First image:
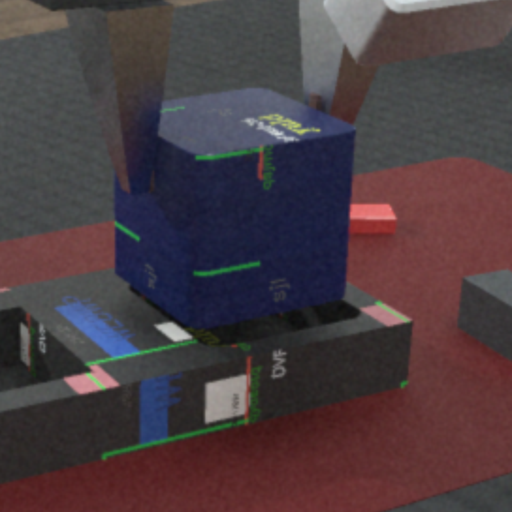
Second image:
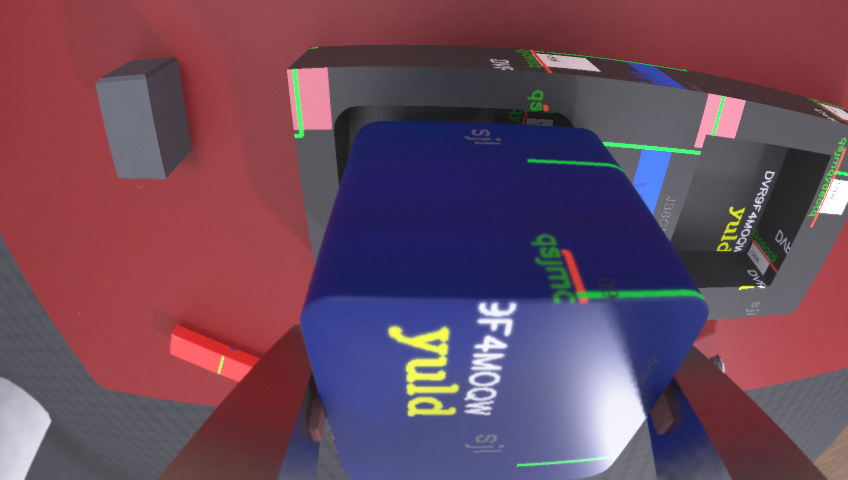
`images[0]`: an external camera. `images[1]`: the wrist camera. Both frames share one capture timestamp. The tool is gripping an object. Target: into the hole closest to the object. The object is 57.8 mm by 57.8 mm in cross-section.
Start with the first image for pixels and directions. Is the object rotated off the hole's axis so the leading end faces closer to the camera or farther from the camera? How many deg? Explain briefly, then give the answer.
Leading end at (227, 283)
50 mm back along its center line: (231, 135)
If it were straight, that would be at (233, 135)
The difference has a component of 0.1 px farther from the camera
At about 0.93 px/mm, that's 0.1 / 0.93 = 0.1 mm
Its tail end leans asin(0.1 / 50) = 0° that way
Answer: 0 degrees
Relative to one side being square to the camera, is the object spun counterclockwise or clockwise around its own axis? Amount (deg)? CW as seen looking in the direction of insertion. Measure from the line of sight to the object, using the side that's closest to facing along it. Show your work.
Across its leading end, its midline runs from (149, 299) to (302, 268)
Square to the camera, that would run from (139, 281) to (317, 285)
So it's rolled about 31° counterclockwise
Answer: counterclockwise, 31 degrees
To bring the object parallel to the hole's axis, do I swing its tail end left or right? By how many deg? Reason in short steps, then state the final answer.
Leading end at (227, 283)
50 mm back along its center line: (231, 135)
If it were straight, that would be at (233, 135)
The difference has a component of 1.6 px left
At about 3.22 px/mm, that's 1.6 / 3.22 = 0.5 mm
Its tail end leans asin(0.5 / 50) = 1° that way, so its leading end points right
Answer: right, 1 degree
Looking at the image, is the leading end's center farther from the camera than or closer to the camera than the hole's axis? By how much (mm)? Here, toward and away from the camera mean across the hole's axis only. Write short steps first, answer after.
The first image: leading end at (227, 283), hole at (242, 299)
The second image: leading end at (474, 227), hole at (451, 212)
Let g be the gap along the axis, d the offset away from the first image's camera, and s the offset to the right in the first image
s ≈ -5.0 mm
In the first image it looks 5.0 mm out along the axis: 0.92 g + 0.39 d = 5.0
In the second image it looks 5.6 mm across the axis (right is positive): -0.6 d - 0.8 s = 5.6
Solving: g = 6.6 mm, d = -2.7 mm
Answer: closer, 2.7 mm
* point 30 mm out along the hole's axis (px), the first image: (245, 213)
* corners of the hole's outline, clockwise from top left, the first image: (121, 284), (270, 255), (369, 315), (209, 350)
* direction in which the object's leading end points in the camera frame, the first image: [0.02, 0.90, 0.43]
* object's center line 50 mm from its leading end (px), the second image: (495, 396)
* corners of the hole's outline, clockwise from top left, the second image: (331, 106), (578, 113), (541, 294), (350, 290)
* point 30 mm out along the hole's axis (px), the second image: (456, 289)
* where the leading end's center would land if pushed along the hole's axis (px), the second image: (473, 213)
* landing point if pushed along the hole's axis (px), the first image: (226, 302)
